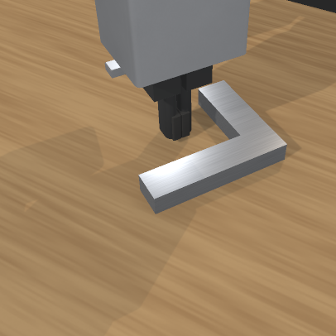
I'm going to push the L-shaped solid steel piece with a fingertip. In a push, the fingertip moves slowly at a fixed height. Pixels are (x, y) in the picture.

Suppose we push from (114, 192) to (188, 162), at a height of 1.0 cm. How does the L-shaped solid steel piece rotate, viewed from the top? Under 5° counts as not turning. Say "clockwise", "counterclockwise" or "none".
none
